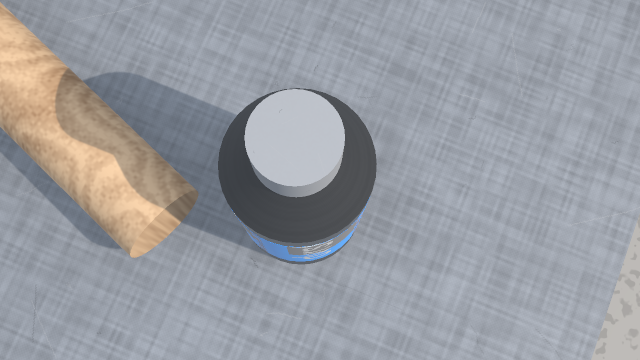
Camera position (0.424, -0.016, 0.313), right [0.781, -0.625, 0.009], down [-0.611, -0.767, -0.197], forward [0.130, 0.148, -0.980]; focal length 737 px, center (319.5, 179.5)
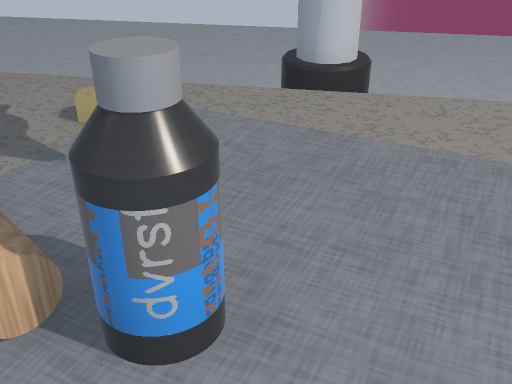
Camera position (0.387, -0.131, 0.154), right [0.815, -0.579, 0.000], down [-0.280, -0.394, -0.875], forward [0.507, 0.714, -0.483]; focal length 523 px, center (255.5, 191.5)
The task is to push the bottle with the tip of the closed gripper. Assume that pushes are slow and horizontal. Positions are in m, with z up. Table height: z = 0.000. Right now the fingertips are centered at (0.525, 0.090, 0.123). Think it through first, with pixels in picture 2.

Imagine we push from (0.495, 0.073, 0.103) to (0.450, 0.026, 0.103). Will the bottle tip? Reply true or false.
Center of mass: (153, 221)
Path: (186, 40) to (134, 85)
The push is 0.103 m up, and the edge of the base is 0.026 m past the center of mass.
Tipping takes table friction over about 0.3, and most tables have more.
Answer: true
